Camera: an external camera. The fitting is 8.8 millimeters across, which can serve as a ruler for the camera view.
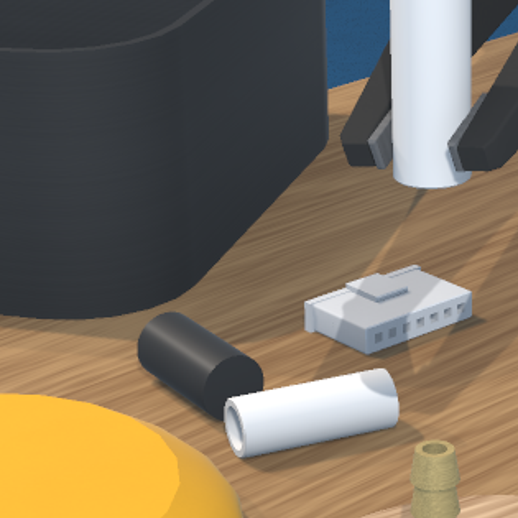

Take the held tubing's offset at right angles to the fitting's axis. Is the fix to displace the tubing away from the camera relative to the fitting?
Yes
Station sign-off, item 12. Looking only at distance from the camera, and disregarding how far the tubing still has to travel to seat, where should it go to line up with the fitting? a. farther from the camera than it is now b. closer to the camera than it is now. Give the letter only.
a
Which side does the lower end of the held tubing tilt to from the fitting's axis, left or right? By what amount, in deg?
0 degrees
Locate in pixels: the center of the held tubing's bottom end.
(432, 176)
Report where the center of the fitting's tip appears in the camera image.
(434, 448)
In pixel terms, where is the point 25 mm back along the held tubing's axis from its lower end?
(430, 24)
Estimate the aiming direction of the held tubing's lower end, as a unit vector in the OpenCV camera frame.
[0.02, 0.91, 0.41]
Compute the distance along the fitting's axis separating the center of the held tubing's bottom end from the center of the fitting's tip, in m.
0.0525 m
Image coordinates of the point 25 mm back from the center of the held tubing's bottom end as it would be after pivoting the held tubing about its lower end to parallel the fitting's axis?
(431, 25)
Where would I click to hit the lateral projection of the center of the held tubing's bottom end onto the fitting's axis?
(432, 161)
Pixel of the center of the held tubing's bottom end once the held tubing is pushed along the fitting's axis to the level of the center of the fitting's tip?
(434, 467)
